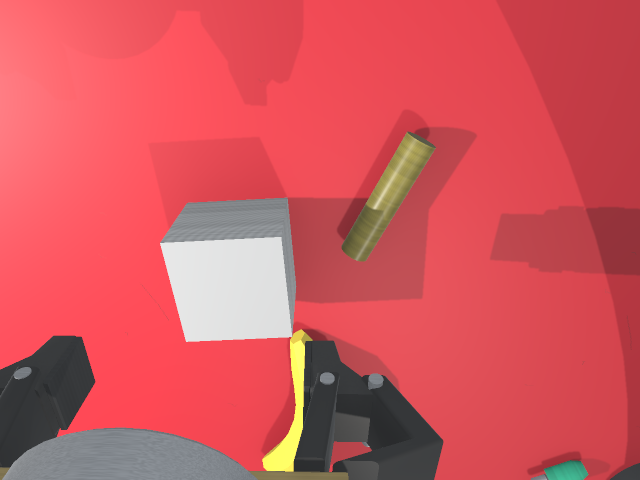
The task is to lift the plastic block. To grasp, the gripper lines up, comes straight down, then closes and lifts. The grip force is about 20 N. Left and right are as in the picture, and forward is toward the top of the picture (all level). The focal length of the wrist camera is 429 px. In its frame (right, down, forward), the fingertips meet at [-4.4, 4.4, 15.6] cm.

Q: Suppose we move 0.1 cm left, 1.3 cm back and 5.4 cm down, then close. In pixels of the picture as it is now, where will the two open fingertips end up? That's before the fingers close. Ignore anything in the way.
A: [146, 299] and [307, 302]

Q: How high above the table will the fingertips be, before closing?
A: 5.7 cm

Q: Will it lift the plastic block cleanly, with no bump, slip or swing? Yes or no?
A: No

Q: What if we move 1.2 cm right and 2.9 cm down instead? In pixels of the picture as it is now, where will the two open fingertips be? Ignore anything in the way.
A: [150, 309] and [335, 313]

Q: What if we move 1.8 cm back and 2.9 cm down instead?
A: [130, 343] and [307, 347]
